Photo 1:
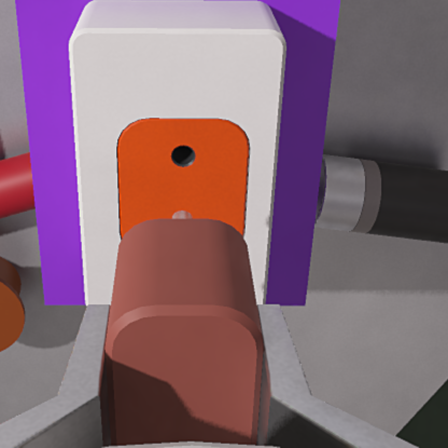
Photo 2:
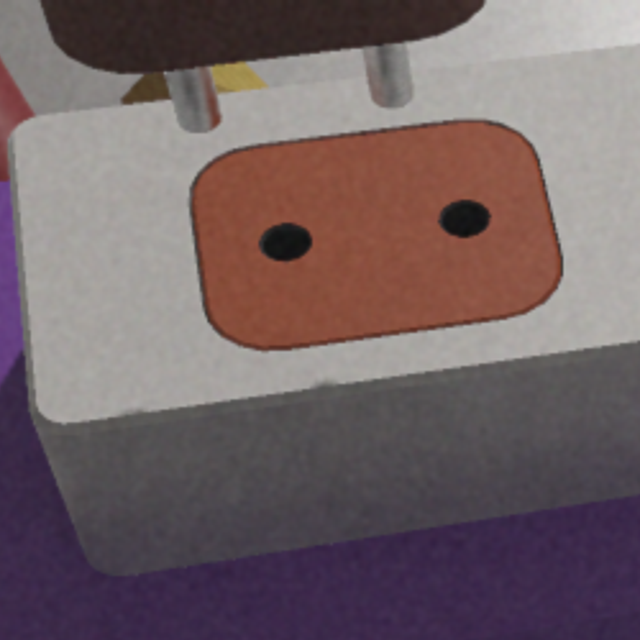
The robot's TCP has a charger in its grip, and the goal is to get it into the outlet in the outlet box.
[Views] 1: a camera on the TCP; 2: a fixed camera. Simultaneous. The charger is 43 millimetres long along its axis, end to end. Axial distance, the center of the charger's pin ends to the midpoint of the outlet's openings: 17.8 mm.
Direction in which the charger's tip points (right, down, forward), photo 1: [0.00, -0.45, 0.89]
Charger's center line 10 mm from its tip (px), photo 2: (281, 31)
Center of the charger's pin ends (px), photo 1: (182, 256)
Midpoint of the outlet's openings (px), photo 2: (375, 230)
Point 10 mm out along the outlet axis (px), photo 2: (363, 161)
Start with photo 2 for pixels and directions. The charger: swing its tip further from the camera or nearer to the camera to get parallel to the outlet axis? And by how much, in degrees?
0.0 degrees
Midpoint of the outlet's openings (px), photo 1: (182, 192)
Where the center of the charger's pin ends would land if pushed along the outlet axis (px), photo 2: (323, 235)
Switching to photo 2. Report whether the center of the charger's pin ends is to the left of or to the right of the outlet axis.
Left
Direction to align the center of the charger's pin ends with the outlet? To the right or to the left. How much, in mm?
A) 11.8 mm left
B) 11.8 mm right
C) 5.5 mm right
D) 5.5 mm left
C
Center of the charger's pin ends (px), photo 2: (297, 109)
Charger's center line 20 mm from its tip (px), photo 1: (182, 317)
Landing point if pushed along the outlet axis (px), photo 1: (181, 212)
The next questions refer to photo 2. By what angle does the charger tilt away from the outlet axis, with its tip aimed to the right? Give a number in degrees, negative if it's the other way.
0.0
